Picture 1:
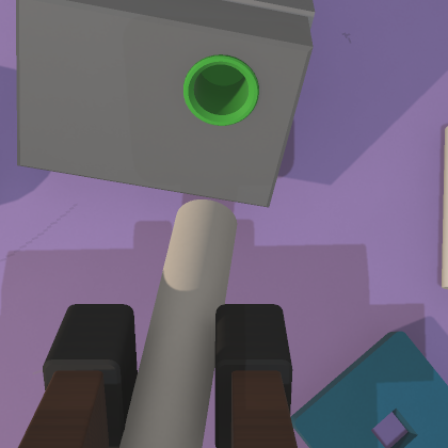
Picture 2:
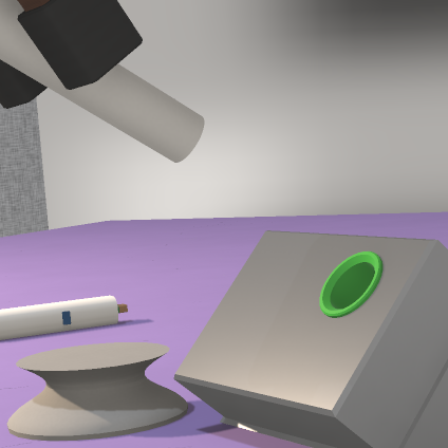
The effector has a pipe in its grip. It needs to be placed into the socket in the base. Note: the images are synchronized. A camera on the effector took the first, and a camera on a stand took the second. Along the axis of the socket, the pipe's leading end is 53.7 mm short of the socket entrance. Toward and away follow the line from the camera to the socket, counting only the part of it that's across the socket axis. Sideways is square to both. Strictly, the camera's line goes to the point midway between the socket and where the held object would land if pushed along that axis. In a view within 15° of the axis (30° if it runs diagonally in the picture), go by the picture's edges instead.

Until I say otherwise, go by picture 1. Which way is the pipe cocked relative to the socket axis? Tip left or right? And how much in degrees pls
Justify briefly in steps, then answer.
Tip at [206, 221]
30 mm back along its center line: [179, 356]
If it were straight, that would be at [196, 338]
The difference has a component of 15.9 px left
At about 6.42 px/mm, that's 15.9 / 6.42 = 2.5 mm
Its tail end leans asin(2.5 / 30) = 5° that way, so its tip points right
So: Right, 5 deg

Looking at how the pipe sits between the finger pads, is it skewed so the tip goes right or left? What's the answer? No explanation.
Right

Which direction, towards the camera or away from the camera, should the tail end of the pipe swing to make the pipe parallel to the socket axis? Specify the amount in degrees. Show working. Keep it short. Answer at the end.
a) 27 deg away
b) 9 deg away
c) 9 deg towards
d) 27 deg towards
Tip at [206, 221]
30 mm back along its center line: [179, 356]
If it were straight, that would be at [196, 338]
The difference has a component of 20.9 px away from the camera
At about 4.4 px/mm, that's 20.9 / 4.4 = 4.7 mm
Its tail end leans asin(4.7 / 30) = 9° that way, so its tip points towards the camera
So: c
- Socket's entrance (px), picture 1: [221, 92]
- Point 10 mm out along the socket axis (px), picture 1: [219, 111]
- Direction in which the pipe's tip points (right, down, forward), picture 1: [0.13, -0.73, 0.67]
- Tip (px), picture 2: [187, 139]
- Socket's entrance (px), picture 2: [348, 282]
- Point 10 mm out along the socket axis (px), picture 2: [321, 257]
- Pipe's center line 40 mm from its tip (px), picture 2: [22, 38]
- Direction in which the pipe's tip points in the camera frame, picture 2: [0.71, 0.43, 0.56]
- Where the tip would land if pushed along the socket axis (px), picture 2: [346, 282]
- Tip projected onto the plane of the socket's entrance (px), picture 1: [217, 92]

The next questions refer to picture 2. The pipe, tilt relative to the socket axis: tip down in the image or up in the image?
Up

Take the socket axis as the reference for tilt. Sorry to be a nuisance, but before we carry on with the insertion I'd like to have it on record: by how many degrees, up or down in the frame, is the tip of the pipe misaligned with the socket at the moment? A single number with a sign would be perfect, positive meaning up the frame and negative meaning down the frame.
+10°
